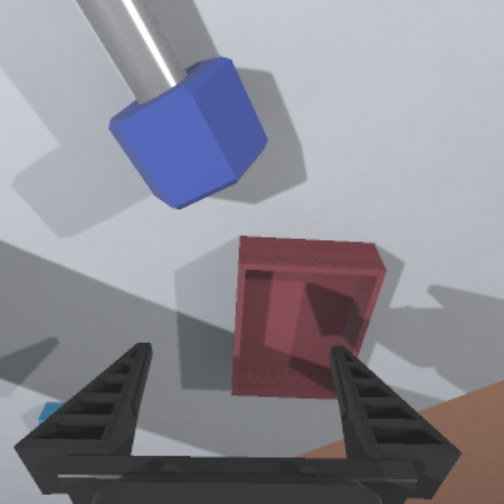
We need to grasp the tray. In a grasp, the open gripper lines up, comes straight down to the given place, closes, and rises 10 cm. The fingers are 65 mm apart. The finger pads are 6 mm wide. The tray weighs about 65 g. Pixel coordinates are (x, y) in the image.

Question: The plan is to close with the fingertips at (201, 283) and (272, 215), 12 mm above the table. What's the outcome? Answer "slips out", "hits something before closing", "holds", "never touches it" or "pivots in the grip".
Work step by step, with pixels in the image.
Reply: Way in: clear.
The fingers overlap it by 18 mm from their tips.
They meet a corner or a slope.
That's too steep for friction to hold.
Answer: slips out
